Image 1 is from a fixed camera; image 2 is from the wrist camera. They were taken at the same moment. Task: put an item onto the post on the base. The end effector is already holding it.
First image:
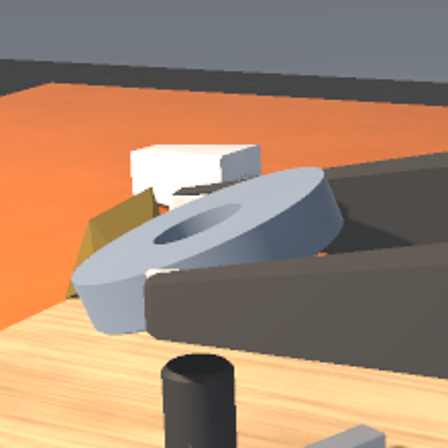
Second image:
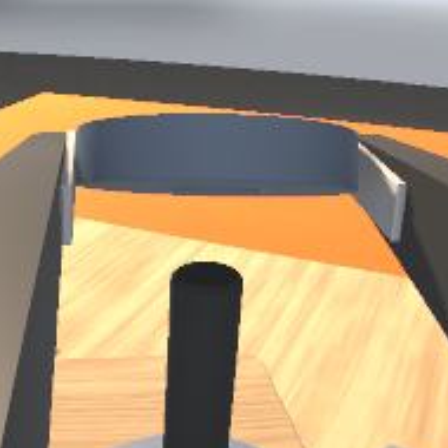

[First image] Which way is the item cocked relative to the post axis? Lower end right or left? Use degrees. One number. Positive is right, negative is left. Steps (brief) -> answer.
Lower end at (218, 271)
10 mm back along its center line: (196, 222)
If it were straight, that would be at (216, 219)
The difference has a component of 19.6 px left
At about 5.5 px/mm, that's 19.6 / 5.5 = 3.6 mm
Its back end leans asin(3.6 / 10) = 21° that way, so its lower end points right
So: 21
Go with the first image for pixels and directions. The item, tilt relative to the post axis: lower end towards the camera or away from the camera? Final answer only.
Towards
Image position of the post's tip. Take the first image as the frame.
(197, 364)
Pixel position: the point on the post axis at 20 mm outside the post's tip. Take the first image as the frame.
(192, 263)
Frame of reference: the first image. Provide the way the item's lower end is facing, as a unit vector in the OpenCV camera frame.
[0.37, 0.87, 0.32]
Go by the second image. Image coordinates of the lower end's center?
(216, 189)
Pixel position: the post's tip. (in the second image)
(207, 273)
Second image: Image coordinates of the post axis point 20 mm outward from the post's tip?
(212, 172)
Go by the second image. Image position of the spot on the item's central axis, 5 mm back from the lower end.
(216, 161)
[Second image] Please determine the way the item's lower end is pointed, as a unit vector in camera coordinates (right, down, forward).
[-0.03, 1.00, -0.08]
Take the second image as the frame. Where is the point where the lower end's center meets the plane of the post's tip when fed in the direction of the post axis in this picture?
(211, 283)
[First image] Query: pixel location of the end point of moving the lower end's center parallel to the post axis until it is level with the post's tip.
(222, 363)
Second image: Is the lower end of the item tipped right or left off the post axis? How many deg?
Right, 1°
